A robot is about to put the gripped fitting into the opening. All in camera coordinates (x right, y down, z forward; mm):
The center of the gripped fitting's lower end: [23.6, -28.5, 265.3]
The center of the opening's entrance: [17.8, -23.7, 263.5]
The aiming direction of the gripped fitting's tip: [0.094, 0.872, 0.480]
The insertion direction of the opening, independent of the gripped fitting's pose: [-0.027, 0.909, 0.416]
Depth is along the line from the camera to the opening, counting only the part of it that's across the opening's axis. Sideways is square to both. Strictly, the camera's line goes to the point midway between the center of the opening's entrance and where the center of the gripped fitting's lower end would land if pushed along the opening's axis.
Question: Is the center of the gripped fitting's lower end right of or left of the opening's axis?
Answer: Right
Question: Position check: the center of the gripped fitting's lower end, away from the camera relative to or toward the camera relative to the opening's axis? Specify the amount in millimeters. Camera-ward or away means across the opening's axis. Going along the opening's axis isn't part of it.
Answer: Away, 4.2 mm
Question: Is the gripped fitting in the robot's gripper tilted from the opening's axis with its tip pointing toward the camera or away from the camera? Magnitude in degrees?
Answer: Away, 4.8 degrees
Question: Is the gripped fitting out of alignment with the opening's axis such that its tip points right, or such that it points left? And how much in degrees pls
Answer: Right, 6.6 degrees
